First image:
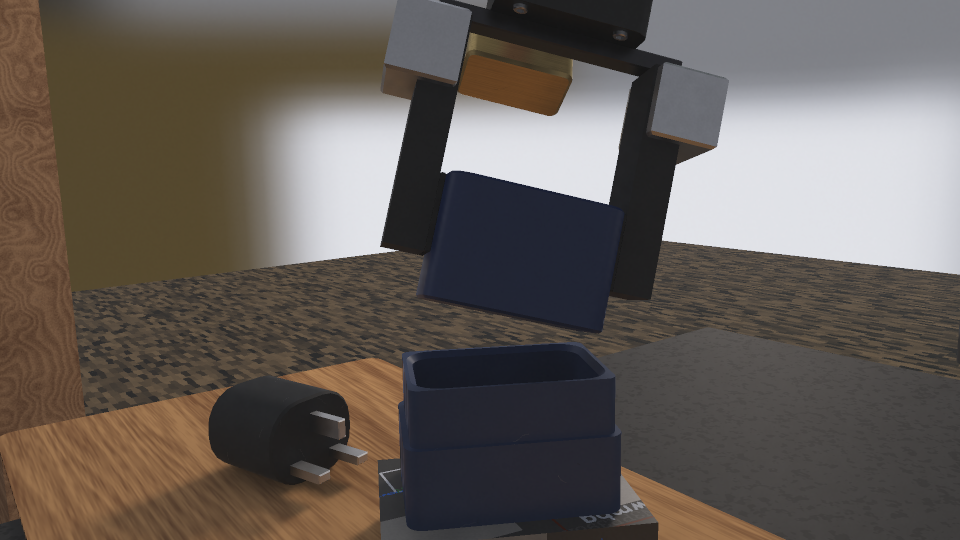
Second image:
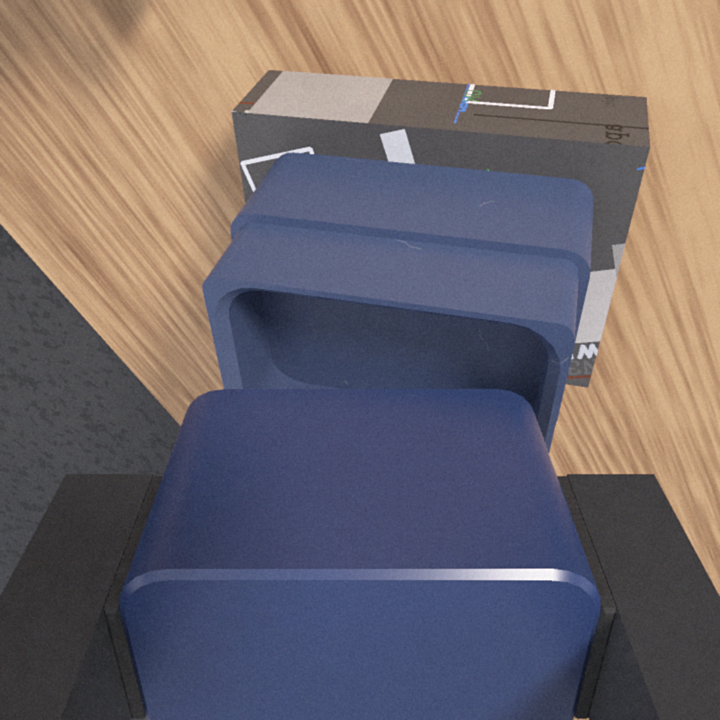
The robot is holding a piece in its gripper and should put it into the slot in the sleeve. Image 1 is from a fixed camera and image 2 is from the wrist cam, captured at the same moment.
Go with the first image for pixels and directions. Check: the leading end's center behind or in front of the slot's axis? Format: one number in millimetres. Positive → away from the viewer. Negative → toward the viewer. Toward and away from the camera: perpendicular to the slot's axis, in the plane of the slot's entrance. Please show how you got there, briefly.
The first image: leading end at [505, 315], slot at [502, 364]
The second image: leading end at [359, 475], slot at [379, 392]
Let g be the gap along the axis, d the offset away from the first image's camera, and s the offset to the right in the first image
s ≈ 1.1 mm
In the first image it looks 15.9 mm out along the axis: 0.96 g + 0.29 d = 15.9
In the second image it looks 15.0 mm out along the axis: 0.73 g - 0.68 d - 0.04 s = 15.0
Solving: g = 17.6 mm, d = -3.3 mm
Final answer: -3.3
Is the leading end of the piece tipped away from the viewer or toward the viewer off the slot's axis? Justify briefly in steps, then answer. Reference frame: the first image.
If it were straight, the piece would be seen about 77° from end-on
It's seen about 91° from end-on
Its back end leans 91 - 77 = 14° away from the viewer, so its leading end points toward the viewer
Final answer: toward
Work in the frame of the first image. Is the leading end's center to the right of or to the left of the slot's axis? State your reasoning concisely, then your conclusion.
Leading end at [505, 315], slot at [502, 364]
Gap along the axis ≈ 17.6 mm
Pushed straight in, it lands at [506, 366]
Its miss has a component of 3.4 px to the right
Scale that way ≈ 2.98 px/mm
Offset = 3.4 / 2.98 = 1.1 mm
Final answer: right
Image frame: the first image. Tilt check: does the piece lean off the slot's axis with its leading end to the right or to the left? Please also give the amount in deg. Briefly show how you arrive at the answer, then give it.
Leading end at [505, 315]
30 mm back along its center line: [523, 226]
If it were straight, that would be at [504, 224]
The difference has a component of 19.3 px to the right
At about 3.05 px/mm, that's 19.3 / 3.05 = 6.3 mm
Its back end leans asin(6.3 / 30) = 12° that way, so its leading end points to the left
Final answer: 12 degrees left
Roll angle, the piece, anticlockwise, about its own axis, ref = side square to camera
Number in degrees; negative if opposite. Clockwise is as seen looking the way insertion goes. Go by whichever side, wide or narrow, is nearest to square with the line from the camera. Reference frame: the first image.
11
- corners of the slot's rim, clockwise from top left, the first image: [410, 354], [573, 344], [605, 375], [418, 387]
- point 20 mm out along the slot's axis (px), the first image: [501, 306]
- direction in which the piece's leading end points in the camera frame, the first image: [-0.20, 0.98, -0.07]
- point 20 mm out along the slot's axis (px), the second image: [352, 472]
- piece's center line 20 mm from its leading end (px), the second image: [359, 559]
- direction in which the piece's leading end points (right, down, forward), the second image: [0.00, -0.51, 0.86]
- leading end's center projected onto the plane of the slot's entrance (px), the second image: [382, 404]
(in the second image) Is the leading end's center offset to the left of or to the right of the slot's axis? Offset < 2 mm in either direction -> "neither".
neither
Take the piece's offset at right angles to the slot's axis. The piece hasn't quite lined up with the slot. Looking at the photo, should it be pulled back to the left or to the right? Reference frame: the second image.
It should be pulled back to the left.
